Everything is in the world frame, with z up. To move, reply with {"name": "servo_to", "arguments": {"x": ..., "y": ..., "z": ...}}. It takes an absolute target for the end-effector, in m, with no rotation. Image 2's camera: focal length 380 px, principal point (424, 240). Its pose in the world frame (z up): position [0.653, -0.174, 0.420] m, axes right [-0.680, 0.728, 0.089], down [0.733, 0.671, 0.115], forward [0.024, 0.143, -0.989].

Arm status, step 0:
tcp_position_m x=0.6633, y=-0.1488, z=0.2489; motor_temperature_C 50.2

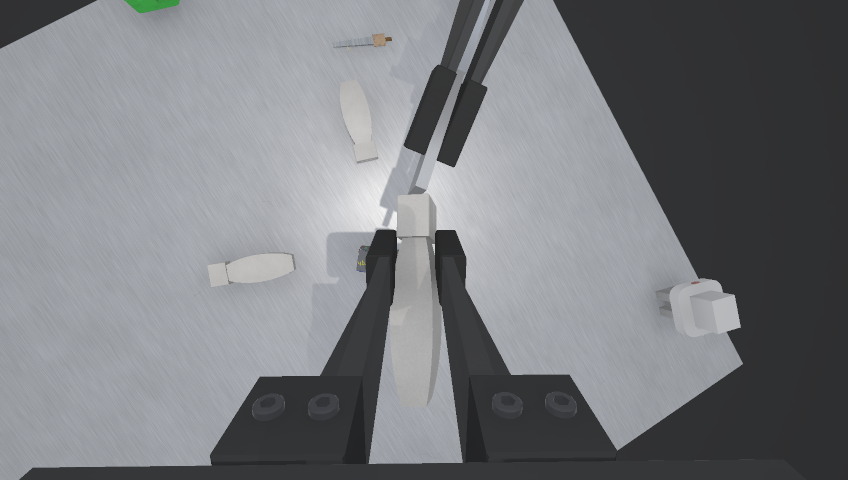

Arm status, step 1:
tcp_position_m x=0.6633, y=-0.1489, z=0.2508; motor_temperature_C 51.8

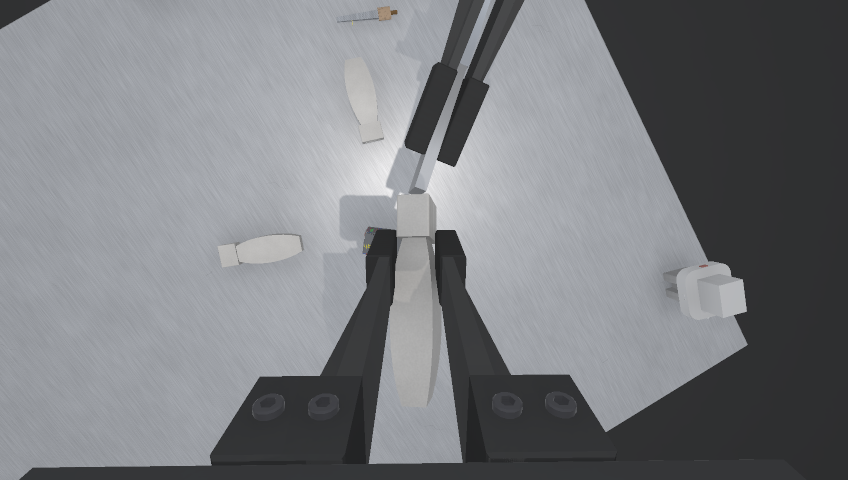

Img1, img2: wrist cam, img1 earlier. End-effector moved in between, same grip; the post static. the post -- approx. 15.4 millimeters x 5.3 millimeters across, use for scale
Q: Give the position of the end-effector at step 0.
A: x=0.6633, y=-0.1488, z=0.2489
